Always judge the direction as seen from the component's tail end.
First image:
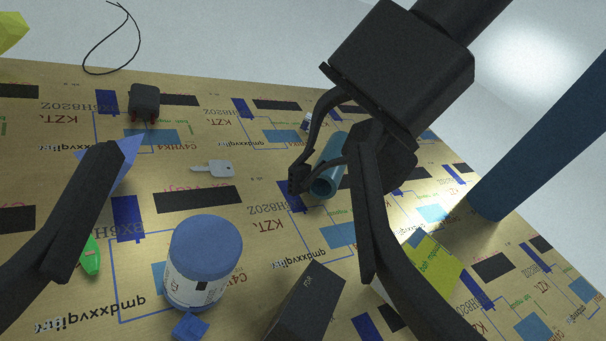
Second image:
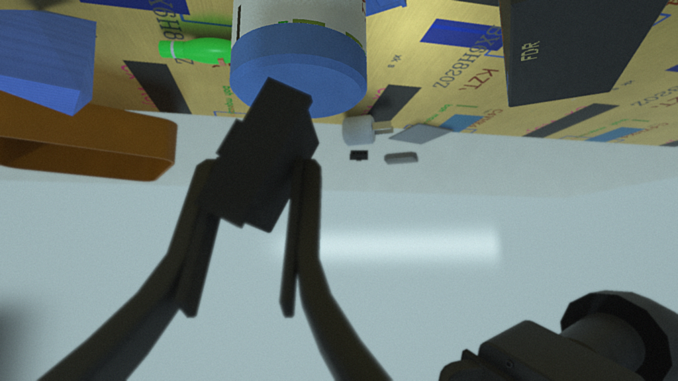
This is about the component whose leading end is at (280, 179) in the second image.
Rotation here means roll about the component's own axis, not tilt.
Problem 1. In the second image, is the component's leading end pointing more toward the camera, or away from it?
away

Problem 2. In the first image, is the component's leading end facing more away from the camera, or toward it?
toward

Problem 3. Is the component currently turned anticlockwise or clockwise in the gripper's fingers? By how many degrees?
clockwise, 27.1 degrees
